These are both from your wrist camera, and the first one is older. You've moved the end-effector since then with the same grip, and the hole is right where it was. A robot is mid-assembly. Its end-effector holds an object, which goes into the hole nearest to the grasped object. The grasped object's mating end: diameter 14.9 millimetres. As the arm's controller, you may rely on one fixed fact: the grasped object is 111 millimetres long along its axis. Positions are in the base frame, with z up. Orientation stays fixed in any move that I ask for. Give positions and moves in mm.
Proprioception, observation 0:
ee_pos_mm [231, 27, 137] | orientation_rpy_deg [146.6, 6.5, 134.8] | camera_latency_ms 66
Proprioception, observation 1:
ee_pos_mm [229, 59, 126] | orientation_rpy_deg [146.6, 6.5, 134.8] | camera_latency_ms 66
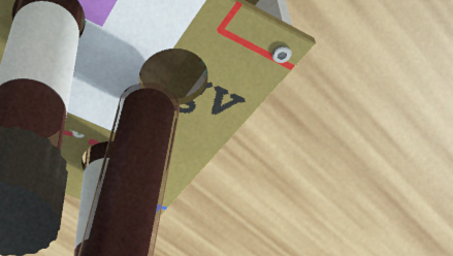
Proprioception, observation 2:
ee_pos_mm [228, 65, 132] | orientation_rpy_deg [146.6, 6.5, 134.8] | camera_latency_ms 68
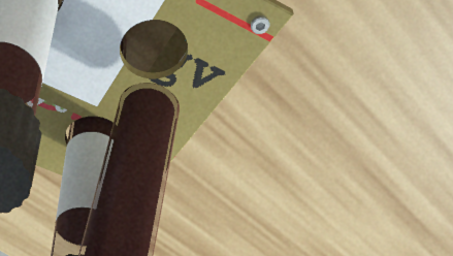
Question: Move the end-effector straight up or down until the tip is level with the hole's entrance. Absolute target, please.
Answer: [228, 65, 121]
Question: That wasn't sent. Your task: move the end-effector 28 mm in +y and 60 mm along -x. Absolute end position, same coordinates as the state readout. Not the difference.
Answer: [168, 93, 132]
